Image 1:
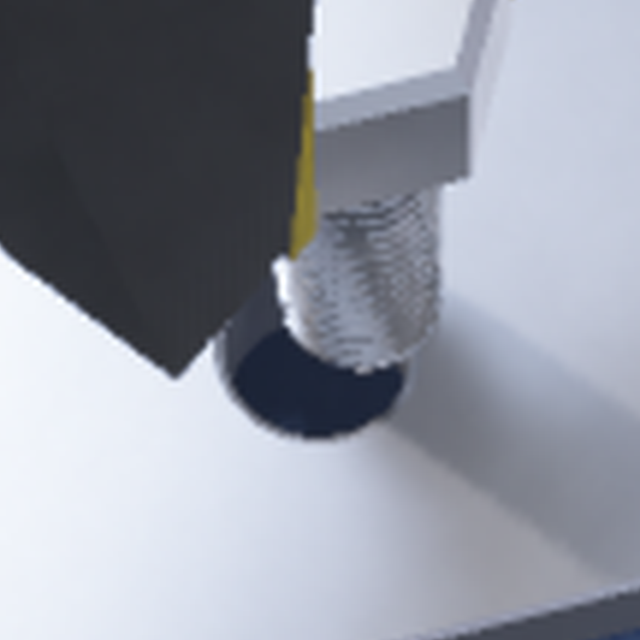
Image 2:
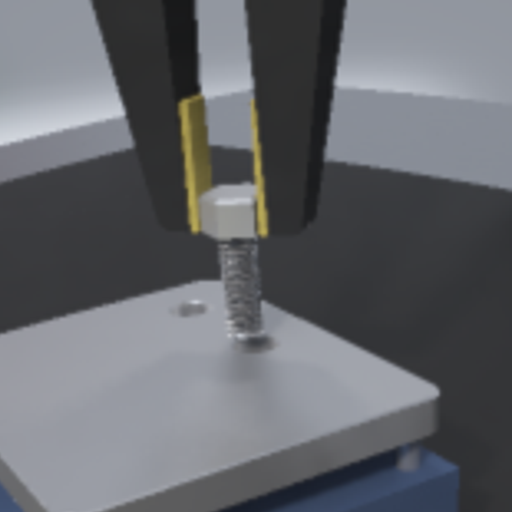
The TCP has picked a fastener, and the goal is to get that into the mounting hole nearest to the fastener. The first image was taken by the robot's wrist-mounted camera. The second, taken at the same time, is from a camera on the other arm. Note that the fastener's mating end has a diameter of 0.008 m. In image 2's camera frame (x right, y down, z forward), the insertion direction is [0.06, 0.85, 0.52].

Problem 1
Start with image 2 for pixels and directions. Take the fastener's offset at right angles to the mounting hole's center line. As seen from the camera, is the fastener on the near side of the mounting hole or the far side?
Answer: far

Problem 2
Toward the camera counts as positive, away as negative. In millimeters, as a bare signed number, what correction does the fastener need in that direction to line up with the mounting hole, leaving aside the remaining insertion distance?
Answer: 1.8

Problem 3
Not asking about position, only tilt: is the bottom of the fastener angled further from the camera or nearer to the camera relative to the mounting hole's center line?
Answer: further

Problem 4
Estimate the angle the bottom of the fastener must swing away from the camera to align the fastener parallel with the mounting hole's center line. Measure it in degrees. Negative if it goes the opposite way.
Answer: -2

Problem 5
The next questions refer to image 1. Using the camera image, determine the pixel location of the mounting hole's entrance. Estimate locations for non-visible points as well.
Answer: (317, 346)

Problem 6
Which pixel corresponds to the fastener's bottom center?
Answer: (362, 297)

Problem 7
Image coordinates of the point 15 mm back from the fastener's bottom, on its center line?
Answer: (350, 152)

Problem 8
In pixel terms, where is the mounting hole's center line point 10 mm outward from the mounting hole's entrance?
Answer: (315, 259)

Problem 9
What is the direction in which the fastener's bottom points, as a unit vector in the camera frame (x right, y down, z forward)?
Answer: [-0.07, 0.21, 0.97]

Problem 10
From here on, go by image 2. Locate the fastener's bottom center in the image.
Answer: (244, 331)

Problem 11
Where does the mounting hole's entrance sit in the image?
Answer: (255, 344)

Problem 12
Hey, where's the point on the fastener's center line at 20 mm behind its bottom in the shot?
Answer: (237, 241)

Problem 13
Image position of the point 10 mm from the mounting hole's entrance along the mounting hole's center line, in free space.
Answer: (252, 299)

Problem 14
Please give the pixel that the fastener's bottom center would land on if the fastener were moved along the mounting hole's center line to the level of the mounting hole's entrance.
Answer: (245, 342)

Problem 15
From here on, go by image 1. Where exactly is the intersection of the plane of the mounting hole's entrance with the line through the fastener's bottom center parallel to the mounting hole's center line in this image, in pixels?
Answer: (361, 316)
